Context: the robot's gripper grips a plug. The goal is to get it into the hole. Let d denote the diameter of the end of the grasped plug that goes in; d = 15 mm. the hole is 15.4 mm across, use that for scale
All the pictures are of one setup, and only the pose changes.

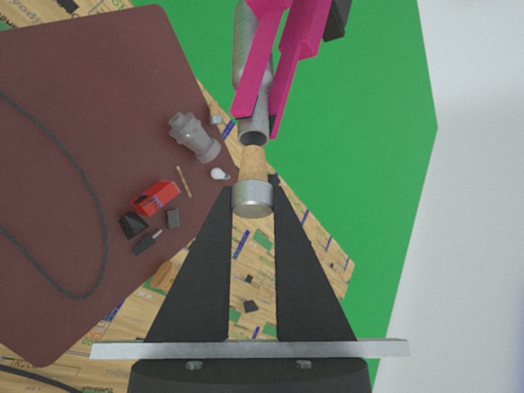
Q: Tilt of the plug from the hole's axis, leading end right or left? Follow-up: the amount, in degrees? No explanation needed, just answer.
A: 1° right

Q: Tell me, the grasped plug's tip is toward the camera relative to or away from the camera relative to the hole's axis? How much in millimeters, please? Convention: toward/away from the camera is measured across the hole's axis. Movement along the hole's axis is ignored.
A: 2.2 mm toward

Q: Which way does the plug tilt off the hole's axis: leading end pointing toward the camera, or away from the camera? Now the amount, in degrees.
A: 1° away
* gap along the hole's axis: 9.7 mm

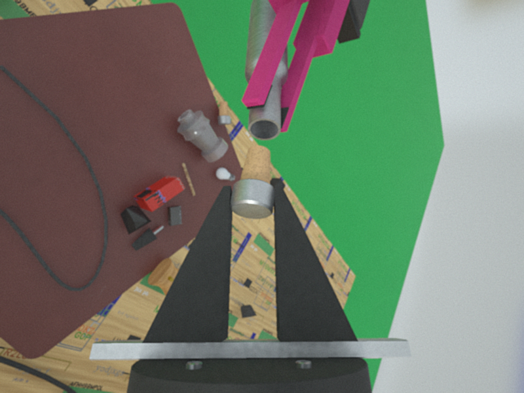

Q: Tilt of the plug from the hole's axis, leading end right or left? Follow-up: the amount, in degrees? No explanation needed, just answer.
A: 4° right

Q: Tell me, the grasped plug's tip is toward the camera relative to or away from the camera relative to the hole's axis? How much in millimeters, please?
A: 3.3 mm away

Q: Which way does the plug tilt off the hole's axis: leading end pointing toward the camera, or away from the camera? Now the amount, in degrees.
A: 0°
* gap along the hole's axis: 12.8 mm

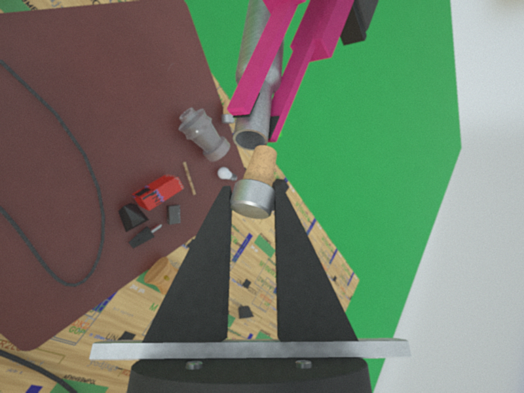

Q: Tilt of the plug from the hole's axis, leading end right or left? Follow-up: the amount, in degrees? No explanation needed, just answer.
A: 8° right

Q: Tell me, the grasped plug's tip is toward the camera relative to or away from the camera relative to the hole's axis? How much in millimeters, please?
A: 6.1 mm away

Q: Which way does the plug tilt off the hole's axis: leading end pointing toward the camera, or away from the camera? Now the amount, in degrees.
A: 2° toward
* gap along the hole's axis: 1.8 mm

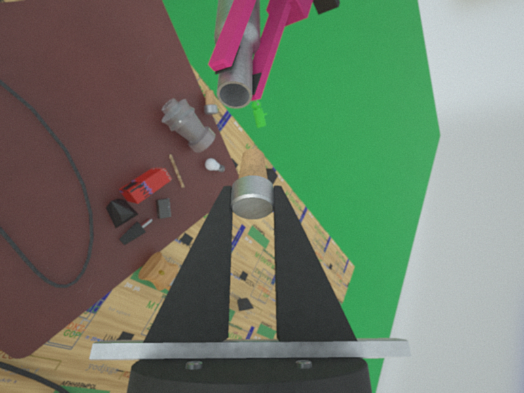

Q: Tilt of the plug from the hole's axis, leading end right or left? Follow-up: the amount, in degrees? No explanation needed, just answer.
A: 1° right

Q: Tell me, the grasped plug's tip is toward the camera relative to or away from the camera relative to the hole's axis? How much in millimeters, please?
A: 20.9 mm away

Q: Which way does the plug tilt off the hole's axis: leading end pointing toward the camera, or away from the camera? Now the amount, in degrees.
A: 11° away
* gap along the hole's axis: 23.1 mm

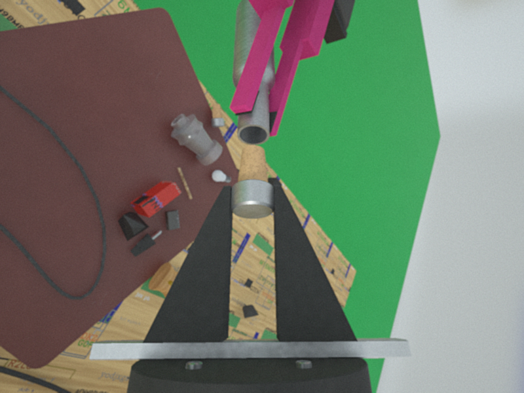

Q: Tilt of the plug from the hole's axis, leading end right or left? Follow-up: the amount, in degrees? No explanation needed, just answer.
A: 0°

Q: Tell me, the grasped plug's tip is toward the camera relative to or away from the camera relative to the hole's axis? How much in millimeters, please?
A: 0.0 mm

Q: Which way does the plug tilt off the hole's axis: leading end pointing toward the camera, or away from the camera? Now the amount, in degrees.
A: 0°
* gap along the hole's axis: 11.2 mm

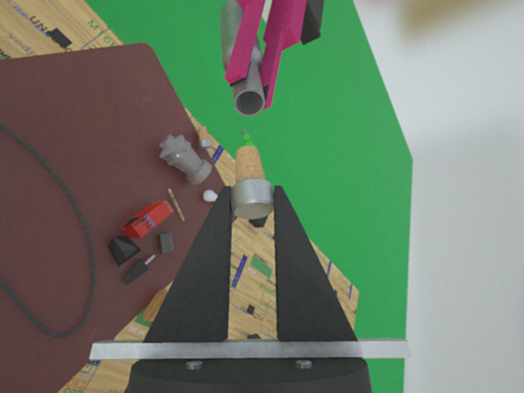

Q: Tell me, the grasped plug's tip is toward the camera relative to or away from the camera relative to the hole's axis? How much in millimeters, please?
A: 10.3 mm away

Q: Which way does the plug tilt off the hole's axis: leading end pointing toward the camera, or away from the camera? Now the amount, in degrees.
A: 7° toward
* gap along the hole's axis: 28.2 mm

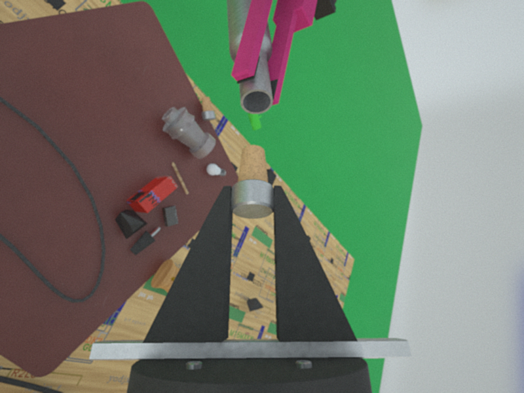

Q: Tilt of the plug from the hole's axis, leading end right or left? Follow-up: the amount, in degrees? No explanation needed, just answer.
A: 5° right

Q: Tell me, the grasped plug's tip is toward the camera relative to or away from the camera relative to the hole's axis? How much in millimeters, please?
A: 8.4 mm away

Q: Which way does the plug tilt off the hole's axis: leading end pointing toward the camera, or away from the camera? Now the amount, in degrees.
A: 0°
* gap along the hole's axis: 26.9 mm

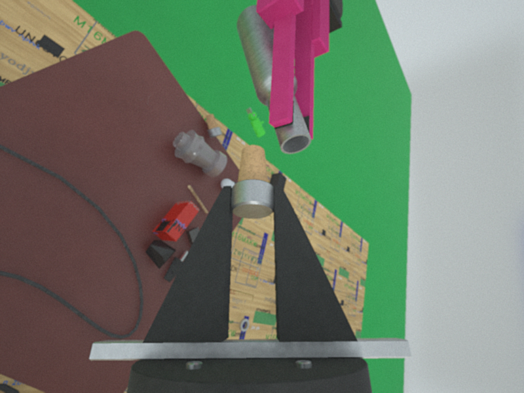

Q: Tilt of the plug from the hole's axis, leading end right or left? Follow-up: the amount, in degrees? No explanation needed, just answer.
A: 12° right

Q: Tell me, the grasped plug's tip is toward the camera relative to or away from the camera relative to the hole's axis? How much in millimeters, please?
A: 10.6 mm toward

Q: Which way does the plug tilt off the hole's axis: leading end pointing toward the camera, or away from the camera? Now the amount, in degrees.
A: 4° away
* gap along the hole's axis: 3.1 mm
